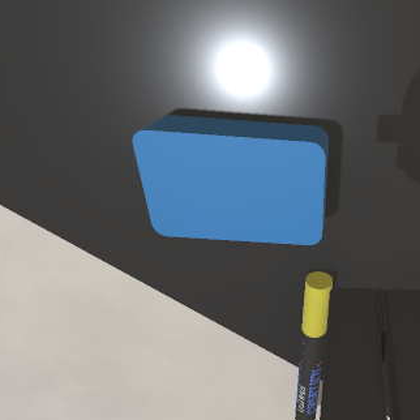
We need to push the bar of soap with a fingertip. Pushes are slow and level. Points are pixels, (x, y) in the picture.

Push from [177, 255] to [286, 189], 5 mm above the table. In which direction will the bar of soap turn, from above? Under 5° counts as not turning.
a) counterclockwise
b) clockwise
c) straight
a
